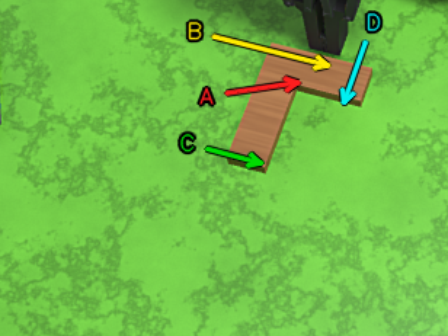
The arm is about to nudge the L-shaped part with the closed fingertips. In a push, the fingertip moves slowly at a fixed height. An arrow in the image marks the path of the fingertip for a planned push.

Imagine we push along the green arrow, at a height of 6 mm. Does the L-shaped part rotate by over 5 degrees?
Yes

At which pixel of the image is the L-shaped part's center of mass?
[290, 97]

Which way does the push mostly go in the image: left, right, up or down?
right

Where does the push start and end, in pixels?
From [207, 148] to [260, 163]
